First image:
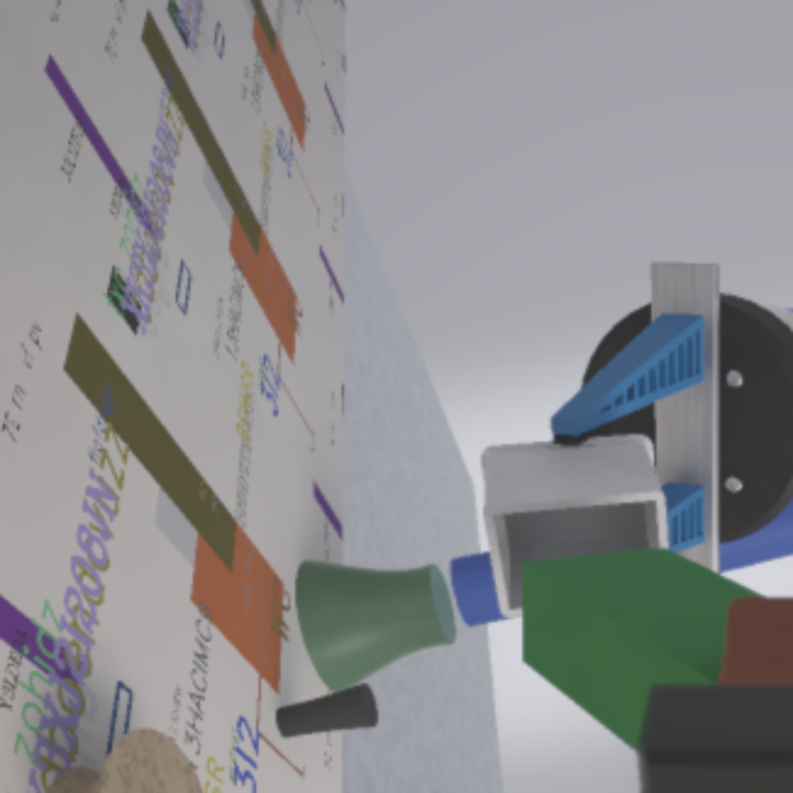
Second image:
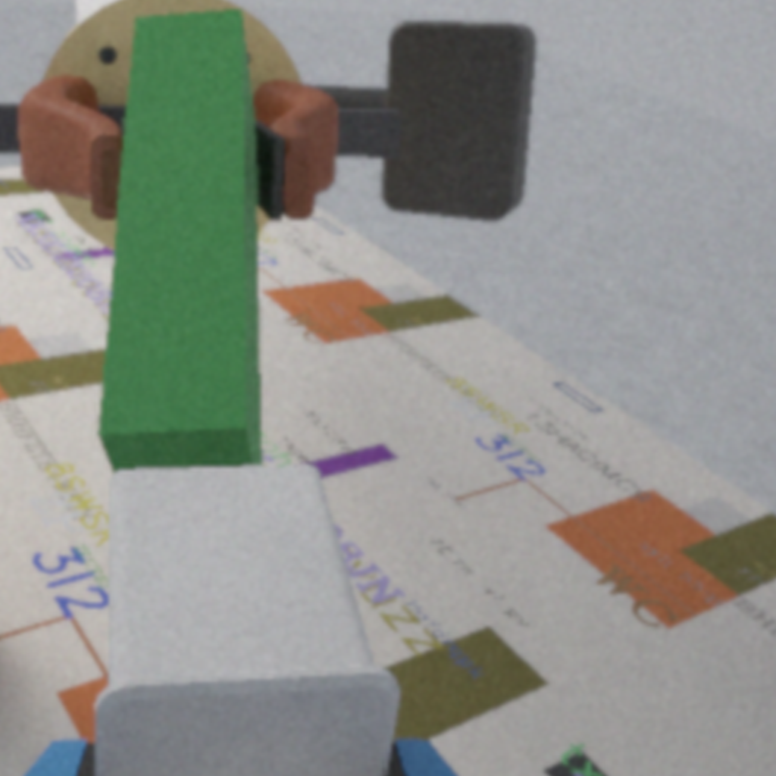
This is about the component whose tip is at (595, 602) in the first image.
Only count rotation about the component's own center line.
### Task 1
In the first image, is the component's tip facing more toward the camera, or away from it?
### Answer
away
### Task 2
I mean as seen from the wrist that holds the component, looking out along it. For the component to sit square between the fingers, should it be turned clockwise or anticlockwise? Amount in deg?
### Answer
anticlockwise, 11°
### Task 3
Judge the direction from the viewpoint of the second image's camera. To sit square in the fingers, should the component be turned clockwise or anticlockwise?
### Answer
clockwise
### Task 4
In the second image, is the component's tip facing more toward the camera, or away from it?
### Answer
toward
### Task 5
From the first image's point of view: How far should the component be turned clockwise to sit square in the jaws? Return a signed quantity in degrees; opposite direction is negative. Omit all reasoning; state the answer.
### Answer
-11
